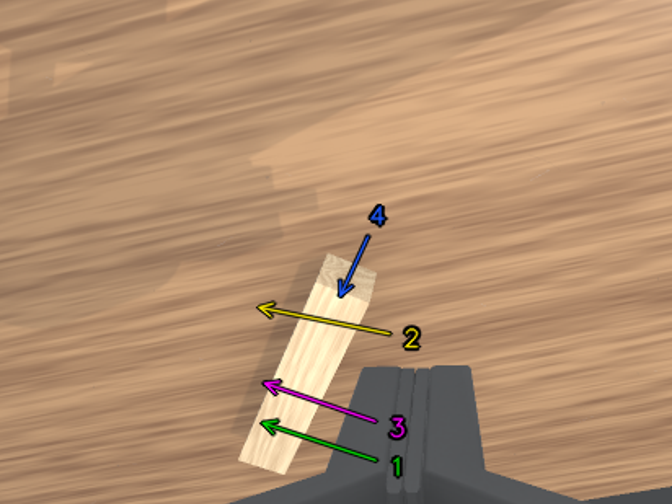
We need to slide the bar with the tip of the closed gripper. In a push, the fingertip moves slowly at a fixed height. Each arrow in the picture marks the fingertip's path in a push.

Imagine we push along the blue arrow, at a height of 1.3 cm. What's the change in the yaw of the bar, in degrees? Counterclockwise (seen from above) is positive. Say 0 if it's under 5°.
0

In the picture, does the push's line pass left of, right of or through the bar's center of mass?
Through it

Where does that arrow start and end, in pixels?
From [367, 236] to [340, 295]
